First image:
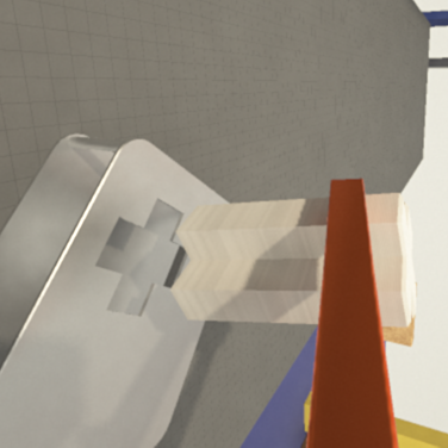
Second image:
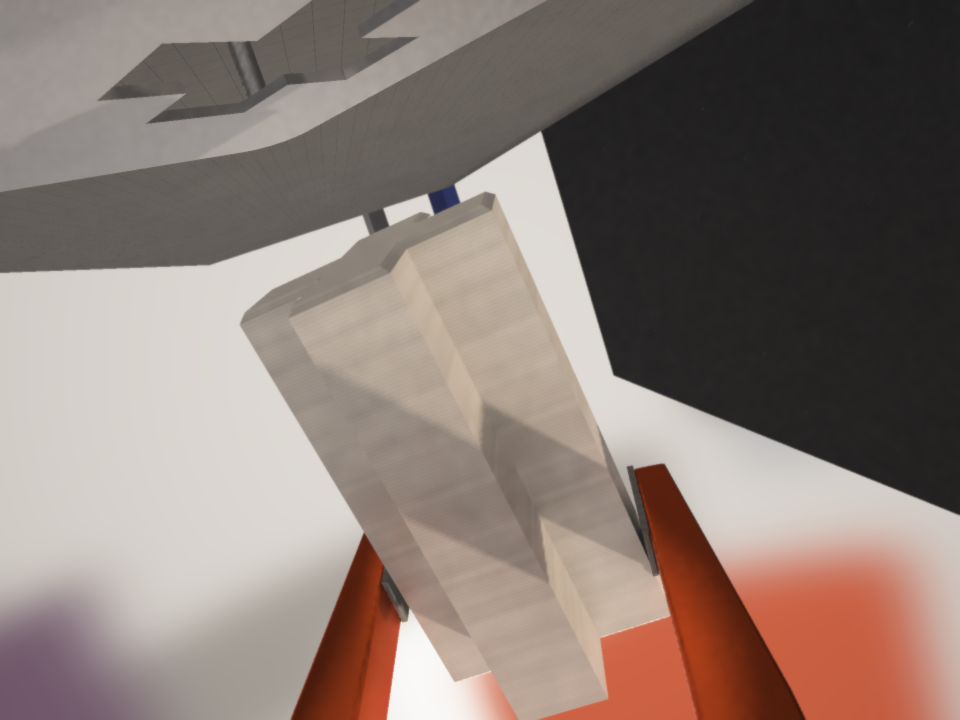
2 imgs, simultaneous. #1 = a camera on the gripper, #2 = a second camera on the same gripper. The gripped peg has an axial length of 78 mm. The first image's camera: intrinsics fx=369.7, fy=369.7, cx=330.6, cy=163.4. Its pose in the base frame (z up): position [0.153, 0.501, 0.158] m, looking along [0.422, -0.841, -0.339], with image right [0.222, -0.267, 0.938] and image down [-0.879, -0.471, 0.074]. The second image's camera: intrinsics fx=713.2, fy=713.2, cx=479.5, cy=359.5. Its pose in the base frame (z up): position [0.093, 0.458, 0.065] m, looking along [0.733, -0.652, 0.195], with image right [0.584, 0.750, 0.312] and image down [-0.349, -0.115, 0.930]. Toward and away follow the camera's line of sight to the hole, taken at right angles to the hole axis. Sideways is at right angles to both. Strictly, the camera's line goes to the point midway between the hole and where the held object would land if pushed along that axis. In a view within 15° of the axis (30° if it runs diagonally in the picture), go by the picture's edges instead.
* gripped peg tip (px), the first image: [205, 260]
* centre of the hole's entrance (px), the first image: [149, 256]
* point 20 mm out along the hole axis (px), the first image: [187, 264]
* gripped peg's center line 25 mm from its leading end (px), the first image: [263, 259]
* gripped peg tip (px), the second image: [367, 250]
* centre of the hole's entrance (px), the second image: [274, 65]
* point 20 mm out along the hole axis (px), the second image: [322, 198]
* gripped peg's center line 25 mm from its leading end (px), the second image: [437, 386]
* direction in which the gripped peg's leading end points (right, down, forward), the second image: [-0.42, -0.85, -0.31]
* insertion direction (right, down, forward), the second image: [-0.31, -0.93, -0.20]
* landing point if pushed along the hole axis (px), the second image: [298, 57]
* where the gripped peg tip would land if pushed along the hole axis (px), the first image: [147, 249]
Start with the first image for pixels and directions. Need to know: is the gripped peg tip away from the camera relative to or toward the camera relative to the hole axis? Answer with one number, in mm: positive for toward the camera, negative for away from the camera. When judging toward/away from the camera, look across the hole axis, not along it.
2.6
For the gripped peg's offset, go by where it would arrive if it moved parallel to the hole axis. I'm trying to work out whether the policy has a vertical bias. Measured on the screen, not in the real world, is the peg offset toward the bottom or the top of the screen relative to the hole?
Top
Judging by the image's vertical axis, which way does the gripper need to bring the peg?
Down
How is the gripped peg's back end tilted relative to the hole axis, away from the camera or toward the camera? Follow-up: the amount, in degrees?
away, 1°
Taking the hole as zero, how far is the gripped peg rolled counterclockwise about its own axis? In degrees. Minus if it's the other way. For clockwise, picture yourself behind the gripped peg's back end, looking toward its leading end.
-31
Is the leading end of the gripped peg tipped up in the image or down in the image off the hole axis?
down
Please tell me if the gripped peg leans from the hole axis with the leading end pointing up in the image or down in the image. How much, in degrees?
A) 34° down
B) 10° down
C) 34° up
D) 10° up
B
